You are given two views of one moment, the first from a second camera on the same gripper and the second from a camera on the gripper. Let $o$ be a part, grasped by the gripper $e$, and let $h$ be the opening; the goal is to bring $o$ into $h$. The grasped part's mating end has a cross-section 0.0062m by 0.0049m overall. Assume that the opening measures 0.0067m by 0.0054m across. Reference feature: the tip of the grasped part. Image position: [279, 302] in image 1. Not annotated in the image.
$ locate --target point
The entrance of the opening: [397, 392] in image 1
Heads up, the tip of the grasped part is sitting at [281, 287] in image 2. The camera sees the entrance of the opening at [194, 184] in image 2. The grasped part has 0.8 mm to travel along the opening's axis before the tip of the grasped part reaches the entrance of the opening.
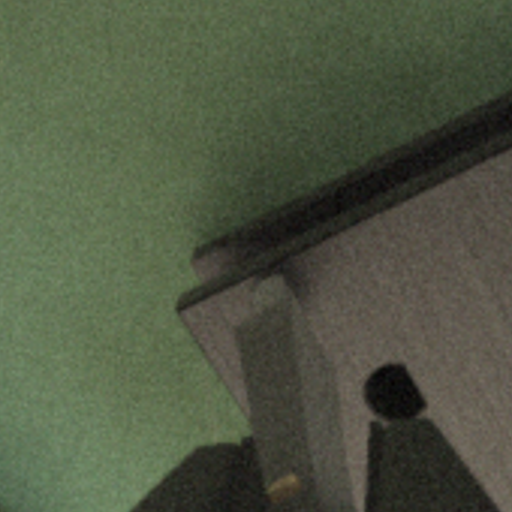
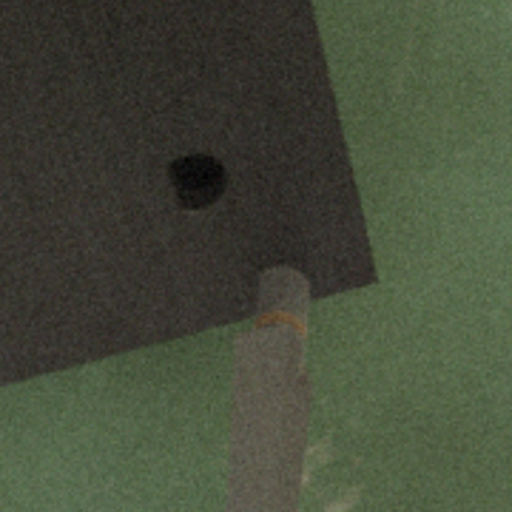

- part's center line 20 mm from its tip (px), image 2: [270, 411]
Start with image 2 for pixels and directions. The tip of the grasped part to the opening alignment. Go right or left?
left
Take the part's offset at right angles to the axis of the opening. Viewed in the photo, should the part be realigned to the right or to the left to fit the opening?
Left
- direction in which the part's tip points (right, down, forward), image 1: [-0.13, -0.38, 0.91]
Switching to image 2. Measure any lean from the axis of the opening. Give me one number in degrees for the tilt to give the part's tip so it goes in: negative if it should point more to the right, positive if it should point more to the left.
+9°
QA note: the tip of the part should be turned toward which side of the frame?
Left
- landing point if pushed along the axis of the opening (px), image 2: [280, 283]
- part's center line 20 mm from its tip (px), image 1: [290, 382]
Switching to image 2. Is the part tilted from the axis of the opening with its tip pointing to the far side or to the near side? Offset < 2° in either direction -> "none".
none
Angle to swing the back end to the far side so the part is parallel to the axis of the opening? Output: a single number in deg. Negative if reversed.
-1
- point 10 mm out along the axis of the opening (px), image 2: [200, 240]
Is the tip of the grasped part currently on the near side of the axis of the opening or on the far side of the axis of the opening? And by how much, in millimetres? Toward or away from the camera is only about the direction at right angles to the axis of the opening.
14.3 mm to the far side
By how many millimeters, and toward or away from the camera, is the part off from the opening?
14.3 mm away from the camera.
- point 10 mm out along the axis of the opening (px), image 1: [395, 440]
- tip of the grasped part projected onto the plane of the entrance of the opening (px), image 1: [279, 299]
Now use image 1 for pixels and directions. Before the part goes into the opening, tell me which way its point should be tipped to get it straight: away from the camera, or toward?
Toward
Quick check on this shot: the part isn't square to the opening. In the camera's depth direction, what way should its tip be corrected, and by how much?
Toward the camera, 5°
